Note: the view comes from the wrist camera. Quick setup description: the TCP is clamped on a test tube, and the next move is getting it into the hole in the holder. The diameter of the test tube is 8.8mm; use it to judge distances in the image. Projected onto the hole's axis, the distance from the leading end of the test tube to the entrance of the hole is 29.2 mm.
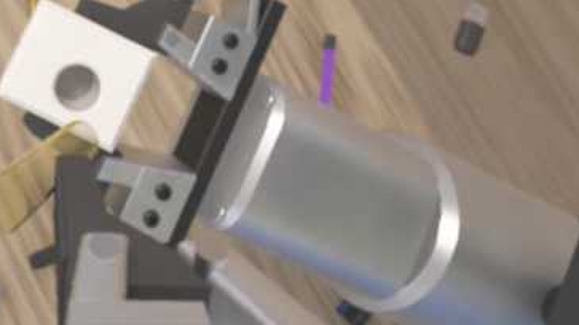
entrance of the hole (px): (77, 88)
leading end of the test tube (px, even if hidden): (80, 139)
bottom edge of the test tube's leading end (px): (80, 157)
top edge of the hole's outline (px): (77, 64)
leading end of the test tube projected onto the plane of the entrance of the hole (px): (71, 115)
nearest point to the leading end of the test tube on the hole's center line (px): (88, 107)
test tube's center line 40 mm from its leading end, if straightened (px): (101, 193)
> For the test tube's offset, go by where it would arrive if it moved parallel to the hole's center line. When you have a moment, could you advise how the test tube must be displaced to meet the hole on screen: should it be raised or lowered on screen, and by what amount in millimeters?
Raised, 7.1 mm
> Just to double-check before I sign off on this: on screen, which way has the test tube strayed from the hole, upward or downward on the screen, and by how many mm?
Downward, 7.1 mm
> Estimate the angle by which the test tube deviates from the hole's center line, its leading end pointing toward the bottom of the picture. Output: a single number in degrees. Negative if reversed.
-1.2
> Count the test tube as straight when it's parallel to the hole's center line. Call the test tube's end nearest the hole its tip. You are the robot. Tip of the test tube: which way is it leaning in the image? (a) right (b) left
a
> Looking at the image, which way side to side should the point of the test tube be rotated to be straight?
Left
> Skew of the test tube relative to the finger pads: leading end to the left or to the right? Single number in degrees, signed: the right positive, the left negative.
21.0
